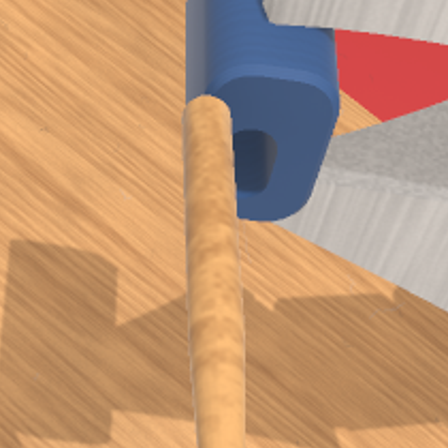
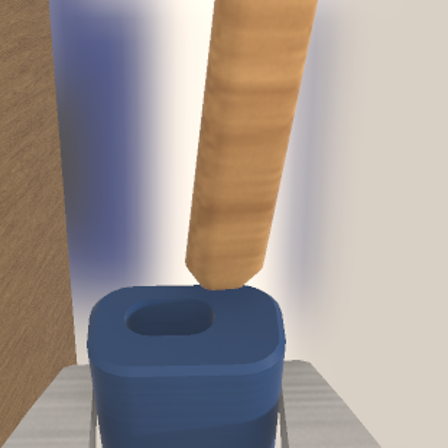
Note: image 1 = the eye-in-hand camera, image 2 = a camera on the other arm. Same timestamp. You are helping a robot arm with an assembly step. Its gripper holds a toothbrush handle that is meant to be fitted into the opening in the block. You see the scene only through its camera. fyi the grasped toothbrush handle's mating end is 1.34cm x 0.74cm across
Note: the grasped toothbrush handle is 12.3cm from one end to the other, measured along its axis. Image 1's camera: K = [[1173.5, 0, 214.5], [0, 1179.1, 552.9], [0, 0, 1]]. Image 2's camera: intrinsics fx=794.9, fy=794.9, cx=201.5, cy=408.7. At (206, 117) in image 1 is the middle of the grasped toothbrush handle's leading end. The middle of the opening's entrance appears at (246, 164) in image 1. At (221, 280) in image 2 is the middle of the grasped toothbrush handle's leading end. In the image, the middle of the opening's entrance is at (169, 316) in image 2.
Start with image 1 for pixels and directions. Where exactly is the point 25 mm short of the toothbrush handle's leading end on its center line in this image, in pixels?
(211, 228)
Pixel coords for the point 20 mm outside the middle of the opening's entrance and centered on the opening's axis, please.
(248, 260)
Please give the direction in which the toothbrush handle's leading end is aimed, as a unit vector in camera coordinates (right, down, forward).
[-0.03, -0.83, 0.55]
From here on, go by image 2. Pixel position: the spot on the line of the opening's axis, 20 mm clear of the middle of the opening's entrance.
(165, 213)
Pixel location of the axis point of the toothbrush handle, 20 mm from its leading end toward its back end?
(237, 178)
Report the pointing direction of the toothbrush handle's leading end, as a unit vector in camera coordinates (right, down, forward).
[-0.11, 0.66, 0.75]
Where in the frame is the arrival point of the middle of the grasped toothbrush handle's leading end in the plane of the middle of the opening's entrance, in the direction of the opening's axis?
(221, 283)
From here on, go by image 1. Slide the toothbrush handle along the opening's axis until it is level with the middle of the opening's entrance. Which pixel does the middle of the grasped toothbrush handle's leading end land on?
(206, 115)
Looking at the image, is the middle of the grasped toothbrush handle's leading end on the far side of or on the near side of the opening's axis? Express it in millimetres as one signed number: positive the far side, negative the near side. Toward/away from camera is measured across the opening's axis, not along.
-10.4
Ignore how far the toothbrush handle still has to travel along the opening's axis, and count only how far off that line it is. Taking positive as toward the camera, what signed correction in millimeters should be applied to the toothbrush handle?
-10.4 mm
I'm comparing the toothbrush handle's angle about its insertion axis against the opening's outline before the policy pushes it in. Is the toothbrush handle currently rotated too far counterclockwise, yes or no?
Yes.
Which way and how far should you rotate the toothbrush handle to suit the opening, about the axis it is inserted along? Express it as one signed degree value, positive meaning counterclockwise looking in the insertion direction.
-12°
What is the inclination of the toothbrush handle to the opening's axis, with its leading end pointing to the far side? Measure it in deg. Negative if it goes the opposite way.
6
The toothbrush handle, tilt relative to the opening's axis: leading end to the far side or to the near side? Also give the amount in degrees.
6° to the far side
